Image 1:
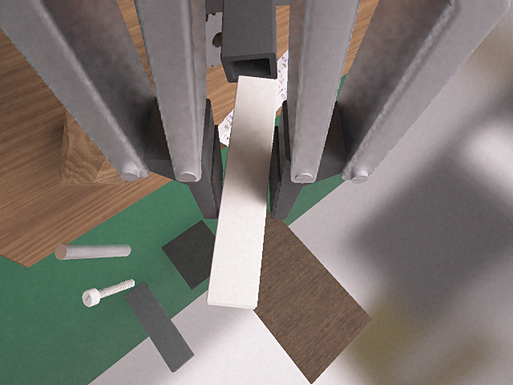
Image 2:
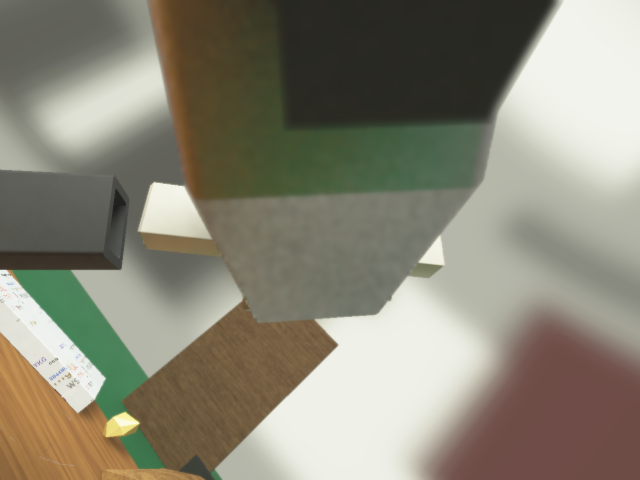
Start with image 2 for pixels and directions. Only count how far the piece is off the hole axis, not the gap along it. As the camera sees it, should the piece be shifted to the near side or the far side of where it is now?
the near side

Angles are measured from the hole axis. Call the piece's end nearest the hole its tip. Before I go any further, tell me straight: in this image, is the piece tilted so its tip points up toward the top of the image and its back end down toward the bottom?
Yes

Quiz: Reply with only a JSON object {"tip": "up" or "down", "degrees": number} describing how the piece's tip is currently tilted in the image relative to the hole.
{"tip": "up", "degrees": 5}

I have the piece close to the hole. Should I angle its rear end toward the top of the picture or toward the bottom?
Top

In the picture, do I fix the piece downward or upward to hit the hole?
Fix it downward in the picture.

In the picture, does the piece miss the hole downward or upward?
It misses upward in the picture.

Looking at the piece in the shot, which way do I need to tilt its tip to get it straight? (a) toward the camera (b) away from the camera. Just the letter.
a

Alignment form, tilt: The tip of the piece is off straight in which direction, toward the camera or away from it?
The tip is off straight by 2° away from the camera.

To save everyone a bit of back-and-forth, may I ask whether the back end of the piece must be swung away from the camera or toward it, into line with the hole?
Away
